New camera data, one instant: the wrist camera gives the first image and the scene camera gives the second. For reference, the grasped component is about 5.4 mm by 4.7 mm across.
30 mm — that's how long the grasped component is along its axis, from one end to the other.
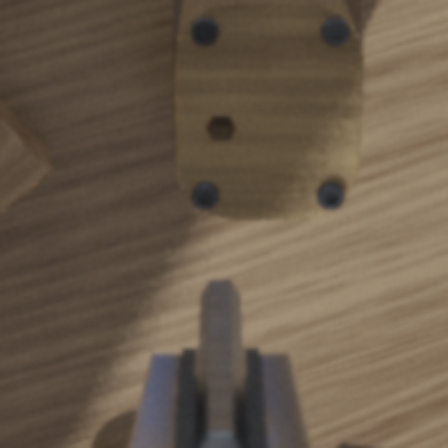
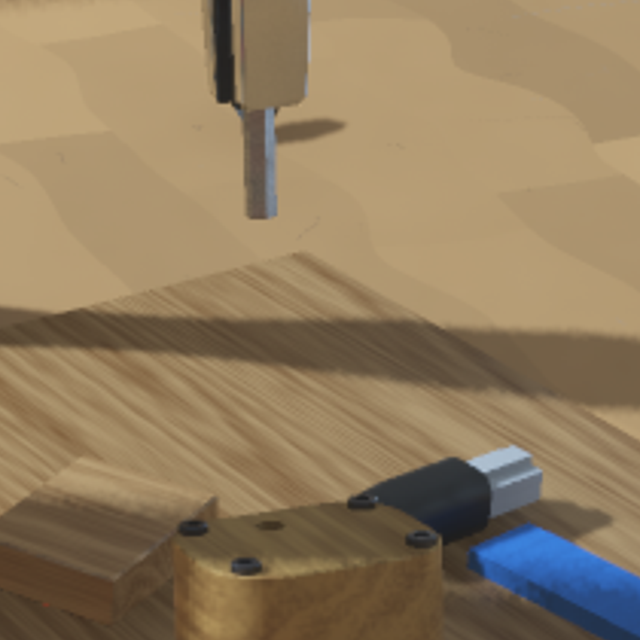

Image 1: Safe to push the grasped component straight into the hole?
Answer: Yes. It's lined up and straight, so slide it straight in.
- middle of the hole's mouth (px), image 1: x=221, y=128
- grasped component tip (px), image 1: x=220, y=293
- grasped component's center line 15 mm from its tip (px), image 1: x=220, y=362
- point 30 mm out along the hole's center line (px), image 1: x=220, y=202
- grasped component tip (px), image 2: x=261, y=217
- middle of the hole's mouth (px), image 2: x=270, y=525
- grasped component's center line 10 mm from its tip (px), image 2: x=259, y=160
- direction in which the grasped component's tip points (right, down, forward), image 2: [0.09, 0.96, 0.28]
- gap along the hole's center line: 56.1 mm
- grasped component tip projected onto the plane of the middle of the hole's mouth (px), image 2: x=270, y=526
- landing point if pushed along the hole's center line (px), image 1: x=221, y=128
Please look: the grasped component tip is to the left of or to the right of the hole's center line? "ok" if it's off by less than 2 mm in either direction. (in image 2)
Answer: ok
